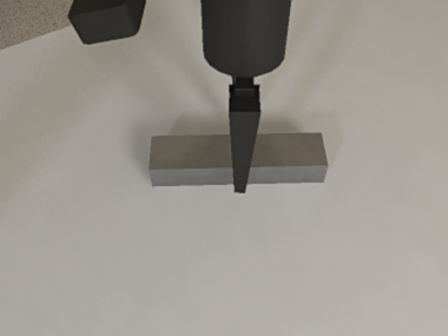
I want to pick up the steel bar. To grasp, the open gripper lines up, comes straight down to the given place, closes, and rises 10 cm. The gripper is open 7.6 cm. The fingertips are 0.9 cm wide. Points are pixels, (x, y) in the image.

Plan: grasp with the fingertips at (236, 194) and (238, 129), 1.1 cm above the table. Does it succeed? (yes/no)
yes
